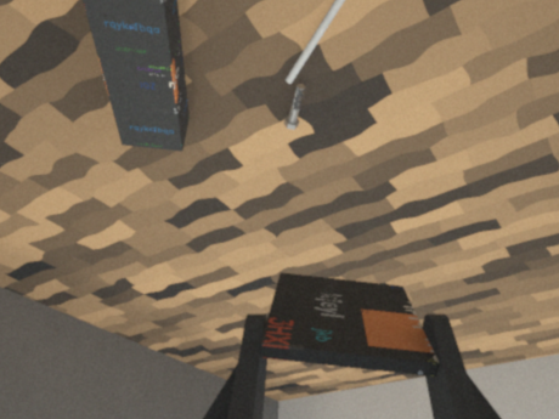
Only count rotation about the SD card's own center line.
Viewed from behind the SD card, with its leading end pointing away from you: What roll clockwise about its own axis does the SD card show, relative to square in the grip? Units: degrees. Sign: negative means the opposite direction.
6
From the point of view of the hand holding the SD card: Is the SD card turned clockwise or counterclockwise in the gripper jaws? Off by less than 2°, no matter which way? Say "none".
Clockwise
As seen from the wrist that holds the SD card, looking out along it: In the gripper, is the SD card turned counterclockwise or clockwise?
Clockwise
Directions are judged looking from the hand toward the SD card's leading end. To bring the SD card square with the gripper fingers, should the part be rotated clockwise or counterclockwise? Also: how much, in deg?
6° counterclockwise
